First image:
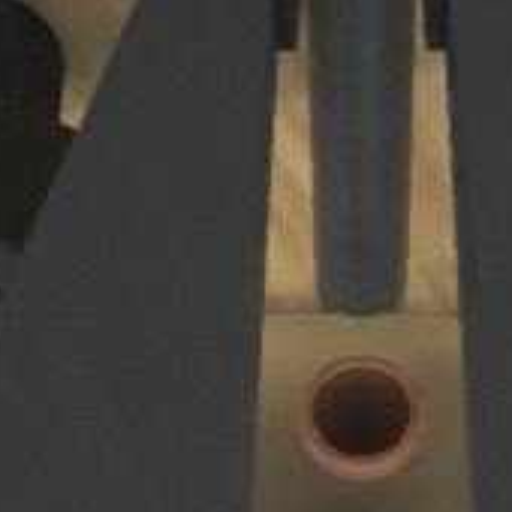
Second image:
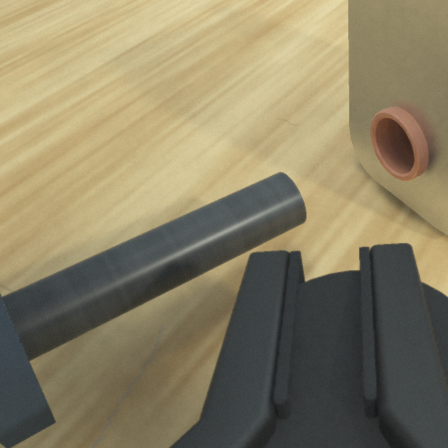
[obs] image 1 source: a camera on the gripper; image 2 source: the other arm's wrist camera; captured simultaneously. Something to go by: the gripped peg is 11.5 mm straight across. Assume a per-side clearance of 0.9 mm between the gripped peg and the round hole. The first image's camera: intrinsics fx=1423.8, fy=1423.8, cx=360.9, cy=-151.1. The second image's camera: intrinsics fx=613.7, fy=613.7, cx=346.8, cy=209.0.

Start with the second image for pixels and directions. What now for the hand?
It's lined up and straight, so slide it straight in.
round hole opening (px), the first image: [361, 408]
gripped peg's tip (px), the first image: [361, 277]
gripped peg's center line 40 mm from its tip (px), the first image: [361, 41]
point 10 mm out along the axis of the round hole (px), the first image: [361, 364]
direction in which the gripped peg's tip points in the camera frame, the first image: [0.00, 0.80, 0.59]
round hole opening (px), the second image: [392, 147]
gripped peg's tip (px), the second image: [290, 198]
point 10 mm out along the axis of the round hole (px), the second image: [357, 164]
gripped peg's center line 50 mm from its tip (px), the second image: [39, 318]
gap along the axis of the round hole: 27.1 mm
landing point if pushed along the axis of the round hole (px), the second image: [392, 149]
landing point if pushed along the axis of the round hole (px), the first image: [361, 403]

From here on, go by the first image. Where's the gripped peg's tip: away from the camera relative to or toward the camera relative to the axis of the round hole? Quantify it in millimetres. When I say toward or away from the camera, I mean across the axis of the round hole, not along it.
away, 0.6 mm
